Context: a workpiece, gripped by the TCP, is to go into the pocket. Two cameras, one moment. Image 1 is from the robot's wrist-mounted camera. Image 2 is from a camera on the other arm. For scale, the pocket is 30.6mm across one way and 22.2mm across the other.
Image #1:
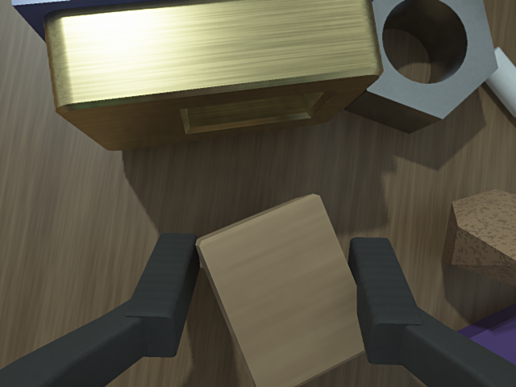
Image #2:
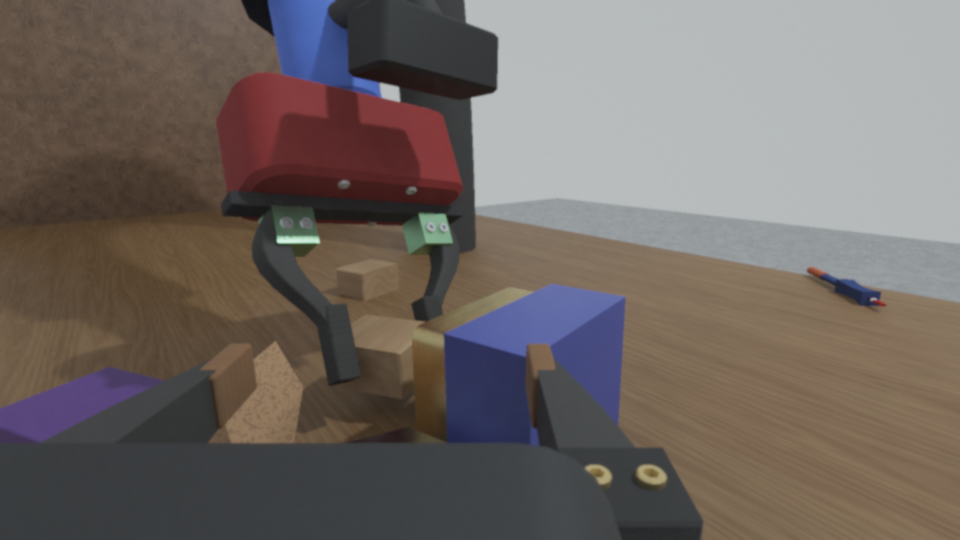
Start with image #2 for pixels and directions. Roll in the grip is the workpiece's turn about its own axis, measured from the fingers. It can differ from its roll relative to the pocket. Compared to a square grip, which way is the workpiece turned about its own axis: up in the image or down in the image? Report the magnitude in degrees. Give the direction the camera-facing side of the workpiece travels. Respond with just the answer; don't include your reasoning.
down, 14.6°
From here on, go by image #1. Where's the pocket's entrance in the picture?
(254, 114)
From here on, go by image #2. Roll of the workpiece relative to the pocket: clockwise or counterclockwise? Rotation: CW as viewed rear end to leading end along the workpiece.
clockwise
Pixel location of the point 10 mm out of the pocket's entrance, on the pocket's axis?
(437, 354)
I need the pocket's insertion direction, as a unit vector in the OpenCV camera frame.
[0.80, 0.13, -0.58]
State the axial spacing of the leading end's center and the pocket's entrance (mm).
23.7 mm
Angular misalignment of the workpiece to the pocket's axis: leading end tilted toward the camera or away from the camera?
away
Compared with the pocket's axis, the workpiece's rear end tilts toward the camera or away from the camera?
toward
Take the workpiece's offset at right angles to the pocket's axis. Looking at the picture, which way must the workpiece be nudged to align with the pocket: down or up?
Up
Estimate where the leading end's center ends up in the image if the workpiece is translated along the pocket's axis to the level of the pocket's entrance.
(463, 374)
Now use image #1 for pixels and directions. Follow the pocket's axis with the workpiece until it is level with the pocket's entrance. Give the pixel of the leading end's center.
(236, 123)
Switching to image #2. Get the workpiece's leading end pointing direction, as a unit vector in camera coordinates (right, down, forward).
[0.92, 0.06, -0.39]
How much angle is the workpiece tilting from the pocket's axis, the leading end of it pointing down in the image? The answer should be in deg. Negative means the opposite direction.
-8.1
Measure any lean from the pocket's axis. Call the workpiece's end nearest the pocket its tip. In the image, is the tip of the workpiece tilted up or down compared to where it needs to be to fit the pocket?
up
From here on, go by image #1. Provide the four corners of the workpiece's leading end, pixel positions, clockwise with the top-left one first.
(196, 239), (290, 199), (313, 193), (201, 240)
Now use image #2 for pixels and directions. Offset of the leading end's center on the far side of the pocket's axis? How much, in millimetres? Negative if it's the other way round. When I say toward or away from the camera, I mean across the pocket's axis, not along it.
+6.9
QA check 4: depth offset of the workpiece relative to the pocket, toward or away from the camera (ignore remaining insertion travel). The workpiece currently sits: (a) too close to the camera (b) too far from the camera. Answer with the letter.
b
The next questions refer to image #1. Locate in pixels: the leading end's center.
(251, 217)
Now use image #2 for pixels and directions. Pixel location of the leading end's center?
(420, 359)
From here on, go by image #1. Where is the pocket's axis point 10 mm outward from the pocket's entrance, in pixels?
(260, 156)
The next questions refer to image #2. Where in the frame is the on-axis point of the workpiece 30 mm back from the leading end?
(362, 350)
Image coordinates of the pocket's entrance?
(457, 360)
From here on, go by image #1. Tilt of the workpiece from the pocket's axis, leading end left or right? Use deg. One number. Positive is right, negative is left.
-13.4
